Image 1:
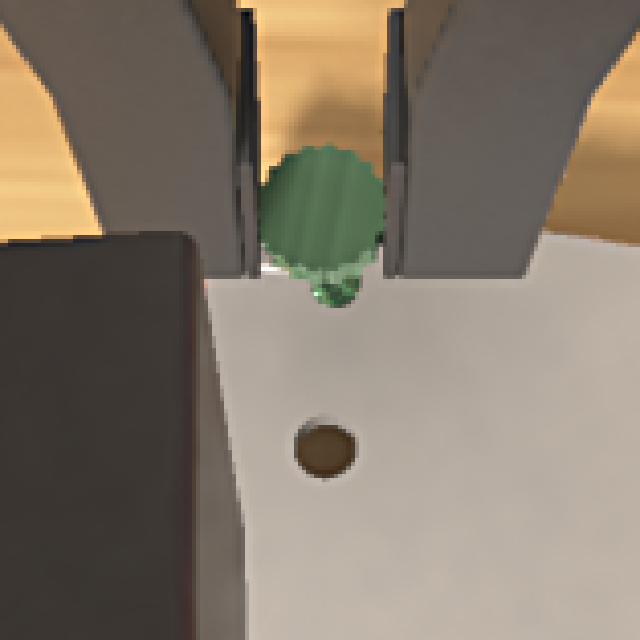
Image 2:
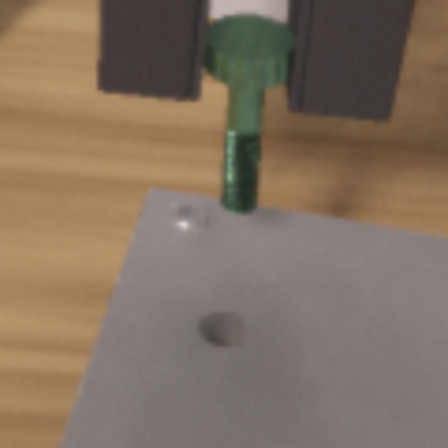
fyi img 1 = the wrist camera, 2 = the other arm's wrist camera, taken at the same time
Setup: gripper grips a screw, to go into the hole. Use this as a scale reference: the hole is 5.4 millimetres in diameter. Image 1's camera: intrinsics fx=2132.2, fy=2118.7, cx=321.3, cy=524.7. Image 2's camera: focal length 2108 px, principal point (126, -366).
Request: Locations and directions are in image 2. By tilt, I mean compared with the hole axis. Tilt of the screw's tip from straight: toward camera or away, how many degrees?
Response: Toward, 2°
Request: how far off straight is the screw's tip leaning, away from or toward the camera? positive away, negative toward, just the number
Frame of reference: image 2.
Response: -2°
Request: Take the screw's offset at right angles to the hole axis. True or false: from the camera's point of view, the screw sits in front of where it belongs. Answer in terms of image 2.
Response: False
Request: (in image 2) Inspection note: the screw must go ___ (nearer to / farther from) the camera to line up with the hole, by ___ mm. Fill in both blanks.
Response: Nearer to, 12.2 mm
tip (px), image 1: (336, 285)
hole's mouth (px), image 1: (325, 447)
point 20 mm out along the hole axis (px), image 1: (308, 400)
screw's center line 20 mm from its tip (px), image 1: (321, 209)
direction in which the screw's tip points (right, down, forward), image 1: [0.06, 0.16, 0.99]
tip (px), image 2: (239, 204)
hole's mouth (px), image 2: (224, 329)
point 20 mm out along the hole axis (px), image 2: (235, 163)
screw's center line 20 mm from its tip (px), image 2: (249, 38)
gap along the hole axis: 6.2 mm
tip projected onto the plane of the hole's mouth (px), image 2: (235, 253)
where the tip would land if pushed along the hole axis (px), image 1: (340, 303)
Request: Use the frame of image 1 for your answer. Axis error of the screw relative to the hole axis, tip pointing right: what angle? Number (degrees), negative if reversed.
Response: 0
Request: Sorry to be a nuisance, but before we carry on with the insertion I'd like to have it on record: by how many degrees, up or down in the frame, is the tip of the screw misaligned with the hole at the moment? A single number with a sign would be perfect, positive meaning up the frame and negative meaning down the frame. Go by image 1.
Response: -2°
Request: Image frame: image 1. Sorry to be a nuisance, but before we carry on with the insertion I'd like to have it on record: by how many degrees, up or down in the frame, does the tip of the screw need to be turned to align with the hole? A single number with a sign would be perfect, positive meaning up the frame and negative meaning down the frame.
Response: +2°
